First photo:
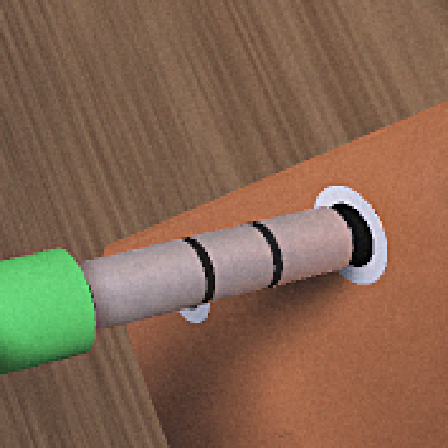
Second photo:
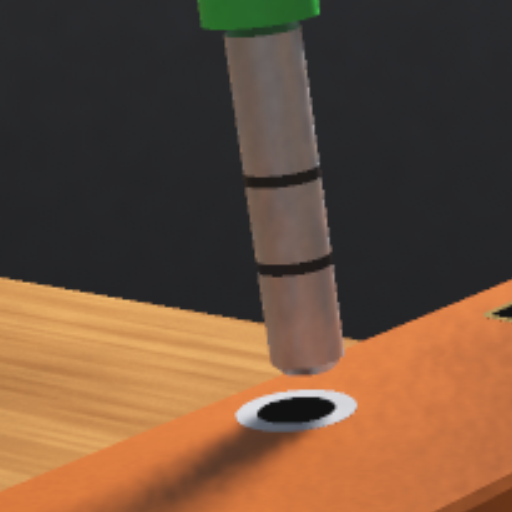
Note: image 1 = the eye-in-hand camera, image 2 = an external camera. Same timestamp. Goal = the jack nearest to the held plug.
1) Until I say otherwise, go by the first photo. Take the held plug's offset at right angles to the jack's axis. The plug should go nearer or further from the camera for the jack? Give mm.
Further, 2.2 mm.
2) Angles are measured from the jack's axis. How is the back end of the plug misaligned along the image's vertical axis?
Tilted up
